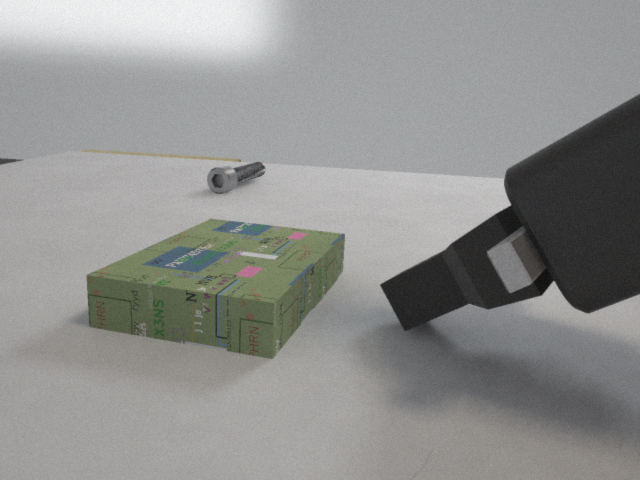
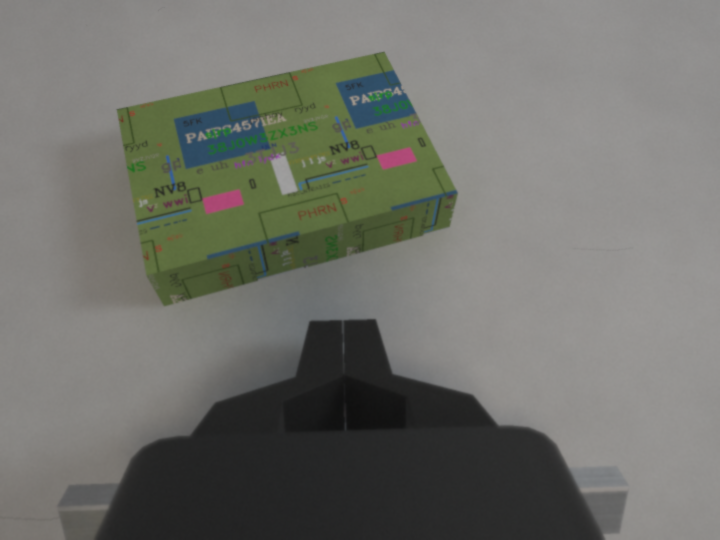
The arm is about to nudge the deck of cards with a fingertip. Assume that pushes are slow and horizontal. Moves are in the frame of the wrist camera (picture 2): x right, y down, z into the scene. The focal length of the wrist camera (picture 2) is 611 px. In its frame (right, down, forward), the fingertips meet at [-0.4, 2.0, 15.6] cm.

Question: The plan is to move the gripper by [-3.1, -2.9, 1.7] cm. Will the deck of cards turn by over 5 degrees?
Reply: Yes

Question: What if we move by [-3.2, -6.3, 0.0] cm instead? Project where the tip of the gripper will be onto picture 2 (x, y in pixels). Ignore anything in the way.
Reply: [218, 103]
